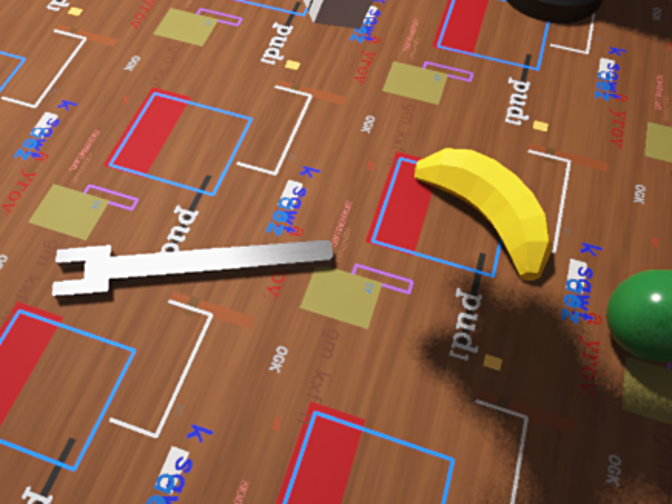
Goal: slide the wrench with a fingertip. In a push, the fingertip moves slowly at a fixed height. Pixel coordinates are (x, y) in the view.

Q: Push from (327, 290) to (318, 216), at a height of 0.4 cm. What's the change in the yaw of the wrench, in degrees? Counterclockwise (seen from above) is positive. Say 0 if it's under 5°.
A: 20
